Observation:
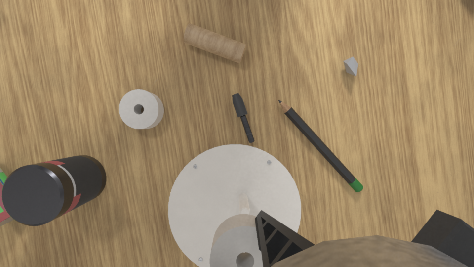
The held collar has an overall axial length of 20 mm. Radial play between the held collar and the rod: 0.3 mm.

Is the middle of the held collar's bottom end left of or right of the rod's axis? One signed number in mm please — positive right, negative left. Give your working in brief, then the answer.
Leading end at (243, 244), rod at (244, 213)
Gap along the axis ≈ 63.2 mm
Pushed straight on, it lands at (241, 210)
Its miss has a component of 3.7 px left
Scale that way ≈ 1.14 px/mm
Offset = 3.7 / 1.14 = 3.2 mm
Final answer: -3.2
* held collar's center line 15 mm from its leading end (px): (244, 256)
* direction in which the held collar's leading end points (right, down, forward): [-0.01, -0.03, 1.00]
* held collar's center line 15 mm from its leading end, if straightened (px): (244, 256)
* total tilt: 0°
